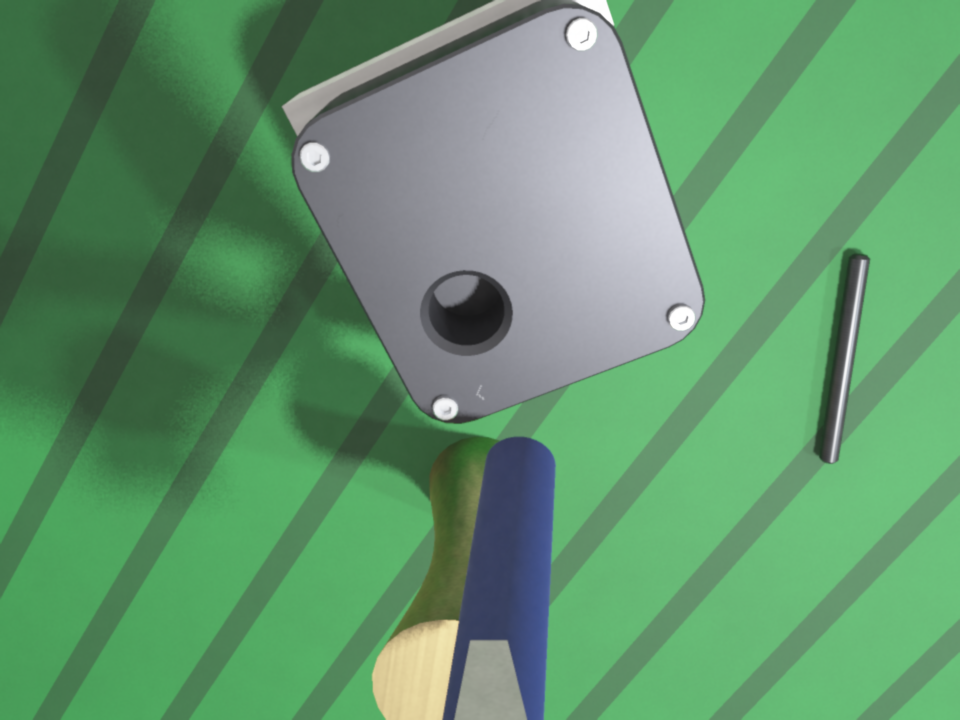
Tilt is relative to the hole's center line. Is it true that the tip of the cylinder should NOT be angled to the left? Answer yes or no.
no
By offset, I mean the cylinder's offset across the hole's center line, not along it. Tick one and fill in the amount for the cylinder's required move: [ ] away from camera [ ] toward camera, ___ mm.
Toward camera, 29.4 mm
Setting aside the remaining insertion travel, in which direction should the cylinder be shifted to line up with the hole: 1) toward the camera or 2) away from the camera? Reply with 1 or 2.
1
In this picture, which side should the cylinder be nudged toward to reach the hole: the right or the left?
It should be nudged toward the left.
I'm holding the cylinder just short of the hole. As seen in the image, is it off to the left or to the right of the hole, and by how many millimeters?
To the right, 8.9 mm
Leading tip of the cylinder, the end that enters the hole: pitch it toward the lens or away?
Away
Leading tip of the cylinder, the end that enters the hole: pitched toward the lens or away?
Toward the lens
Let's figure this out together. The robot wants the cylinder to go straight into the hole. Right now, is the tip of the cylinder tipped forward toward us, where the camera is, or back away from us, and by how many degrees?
Forward toward us, 4.1 degrees.
